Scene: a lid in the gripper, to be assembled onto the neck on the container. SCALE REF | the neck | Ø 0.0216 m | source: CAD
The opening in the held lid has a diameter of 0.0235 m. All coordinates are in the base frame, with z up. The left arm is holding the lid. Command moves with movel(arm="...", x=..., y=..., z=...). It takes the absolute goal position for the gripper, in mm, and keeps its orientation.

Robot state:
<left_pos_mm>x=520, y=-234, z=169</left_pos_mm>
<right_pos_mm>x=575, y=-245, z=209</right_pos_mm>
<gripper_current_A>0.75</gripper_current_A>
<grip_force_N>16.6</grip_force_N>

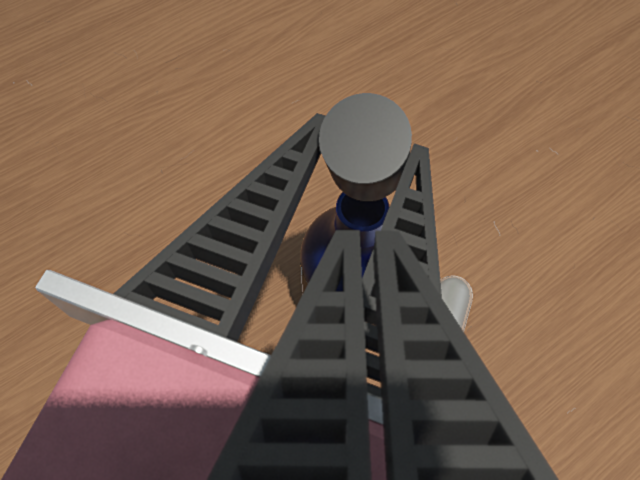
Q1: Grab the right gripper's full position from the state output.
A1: x=575, y=-245, z=209
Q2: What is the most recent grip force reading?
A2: 16.6 N
